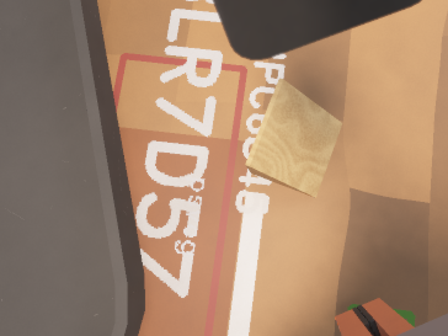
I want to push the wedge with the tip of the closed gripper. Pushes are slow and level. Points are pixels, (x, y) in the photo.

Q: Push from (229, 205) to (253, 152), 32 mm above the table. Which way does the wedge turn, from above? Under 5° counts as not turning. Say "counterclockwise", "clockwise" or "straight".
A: clockwise
